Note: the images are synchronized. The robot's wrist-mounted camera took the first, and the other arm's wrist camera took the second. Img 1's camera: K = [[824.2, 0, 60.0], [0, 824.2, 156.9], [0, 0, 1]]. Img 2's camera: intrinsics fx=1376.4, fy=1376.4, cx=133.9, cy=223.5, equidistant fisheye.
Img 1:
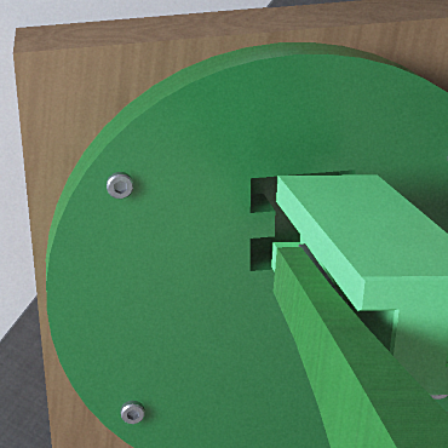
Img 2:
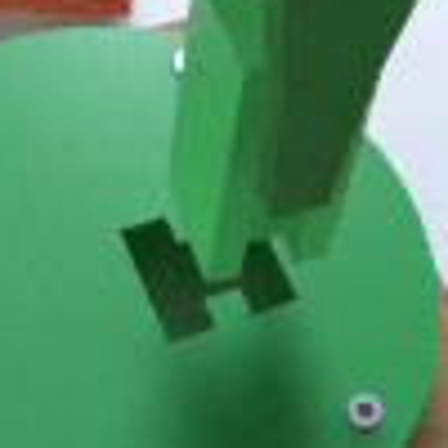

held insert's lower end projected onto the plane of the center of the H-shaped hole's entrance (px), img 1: (305, 198)
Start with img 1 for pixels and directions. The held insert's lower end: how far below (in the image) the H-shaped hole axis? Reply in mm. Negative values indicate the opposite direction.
-6
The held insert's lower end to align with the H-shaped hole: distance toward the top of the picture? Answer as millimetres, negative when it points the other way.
-6
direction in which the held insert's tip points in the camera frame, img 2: [-0.06, 0.58, 0.82]
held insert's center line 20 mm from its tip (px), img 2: (262, 139)
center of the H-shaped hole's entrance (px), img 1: (301, 221)
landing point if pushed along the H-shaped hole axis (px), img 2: (240, 258)
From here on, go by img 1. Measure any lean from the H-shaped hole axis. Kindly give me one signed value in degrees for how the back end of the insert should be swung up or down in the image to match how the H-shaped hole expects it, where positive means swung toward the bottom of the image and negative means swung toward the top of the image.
+4°
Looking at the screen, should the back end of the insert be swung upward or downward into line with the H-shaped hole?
downward
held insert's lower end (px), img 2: (245, 219)
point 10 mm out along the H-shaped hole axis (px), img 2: (210, 231)
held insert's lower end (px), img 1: (322, 220)
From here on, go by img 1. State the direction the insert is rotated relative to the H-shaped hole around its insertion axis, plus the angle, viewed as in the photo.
clockwise, 4°
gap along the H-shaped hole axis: 11 mm
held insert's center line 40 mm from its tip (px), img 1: (401, 313)
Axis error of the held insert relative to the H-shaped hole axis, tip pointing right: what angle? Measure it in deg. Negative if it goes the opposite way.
1
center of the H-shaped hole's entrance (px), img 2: (207, 264)
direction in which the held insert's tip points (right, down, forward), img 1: [0.00, -0.29, 0.96]
